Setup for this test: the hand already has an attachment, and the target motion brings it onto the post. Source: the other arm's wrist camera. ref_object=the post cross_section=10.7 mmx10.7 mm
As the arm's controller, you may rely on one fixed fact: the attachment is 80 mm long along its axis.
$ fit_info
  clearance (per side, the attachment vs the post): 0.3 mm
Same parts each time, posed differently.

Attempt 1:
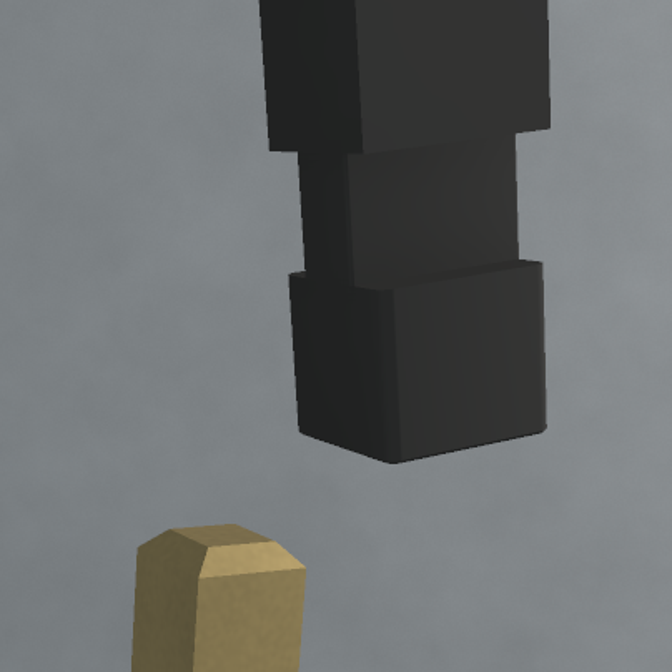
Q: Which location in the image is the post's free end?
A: (221, 534)
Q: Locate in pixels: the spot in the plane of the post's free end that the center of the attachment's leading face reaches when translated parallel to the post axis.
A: (411, 524)
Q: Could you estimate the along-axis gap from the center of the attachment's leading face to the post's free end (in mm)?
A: 8.4

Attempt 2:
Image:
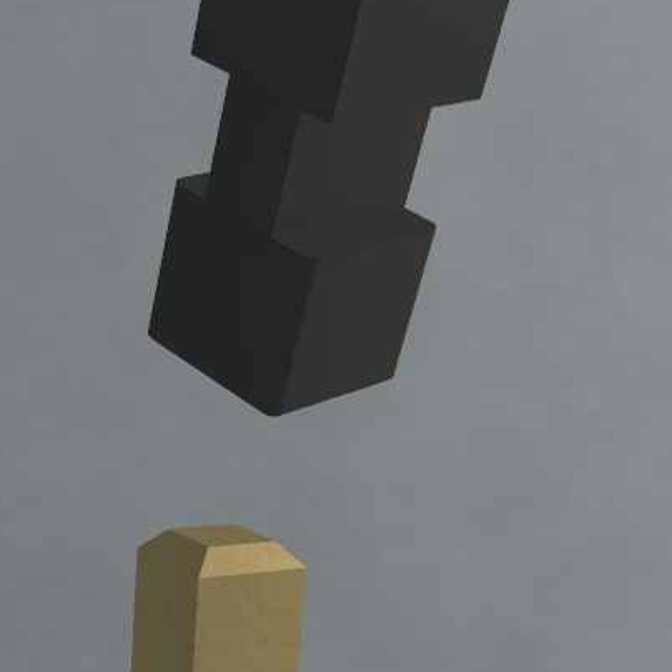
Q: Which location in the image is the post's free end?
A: (221, 534)
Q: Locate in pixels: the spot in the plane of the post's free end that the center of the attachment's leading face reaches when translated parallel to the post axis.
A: (259, 516)
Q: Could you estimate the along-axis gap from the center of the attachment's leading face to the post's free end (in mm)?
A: 14.6

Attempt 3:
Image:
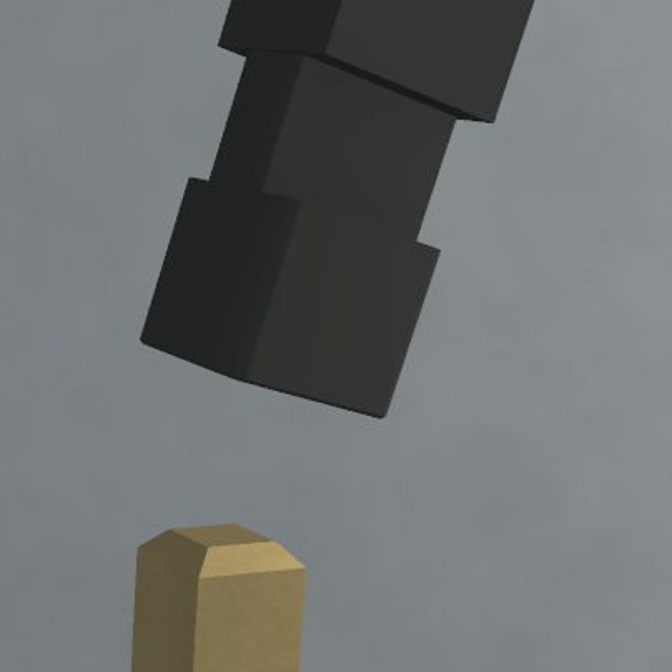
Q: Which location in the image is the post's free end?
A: (221, 534)
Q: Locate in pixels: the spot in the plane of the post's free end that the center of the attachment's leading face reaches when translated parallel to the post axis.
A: (249, 532)
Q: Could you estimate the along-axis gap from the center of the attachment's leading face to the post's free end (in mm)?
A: 13.3

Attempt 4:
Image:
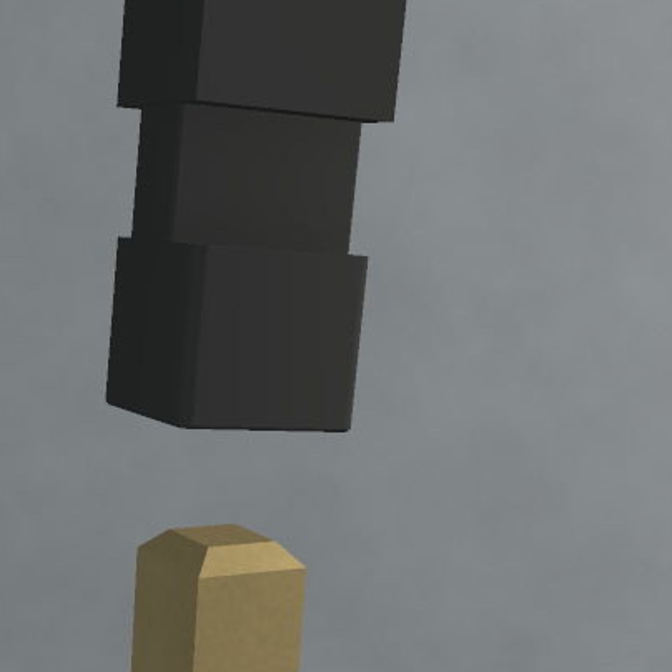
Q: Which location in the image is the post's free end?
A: (221, 534)
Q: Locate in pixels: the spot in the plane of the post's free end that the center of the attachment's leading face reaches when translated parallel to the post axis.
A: (217, 527)
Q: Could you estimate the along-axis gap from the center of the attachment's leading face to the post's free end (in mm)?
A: 9.8
